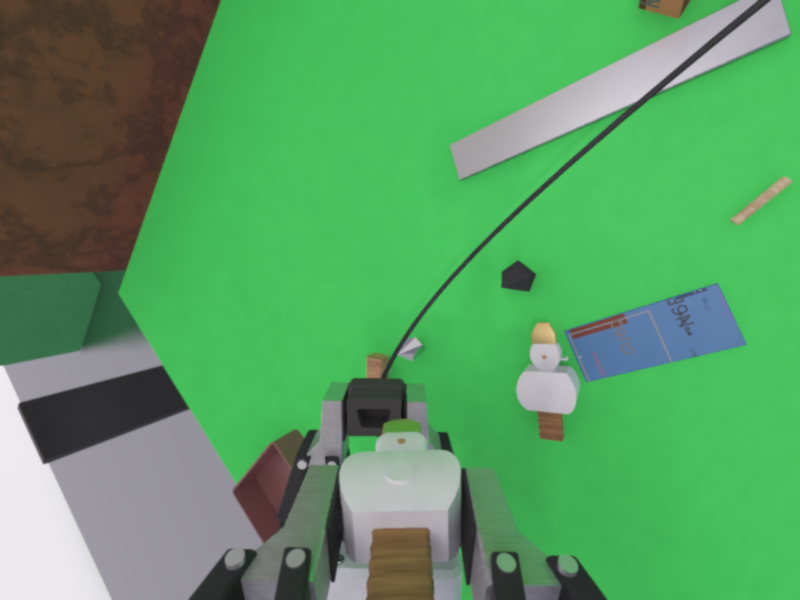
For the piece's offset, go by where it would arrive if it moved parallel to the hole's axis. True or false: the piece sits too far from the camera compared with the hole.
False

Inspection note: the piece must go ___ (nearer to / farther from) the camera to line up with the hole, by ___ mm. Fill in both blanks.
Farther from, 5.4 mm

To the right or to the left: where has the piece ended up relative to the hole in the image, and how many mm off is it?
To the right, 13.6 mm

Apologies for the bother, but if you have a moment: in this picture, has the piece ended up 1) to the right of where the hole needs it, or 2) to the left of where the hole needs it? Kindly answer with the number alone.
1

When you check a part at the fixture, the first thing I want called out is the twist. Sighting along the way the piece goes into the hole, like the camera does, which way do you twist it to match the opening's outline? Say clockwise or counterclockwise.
clockwise
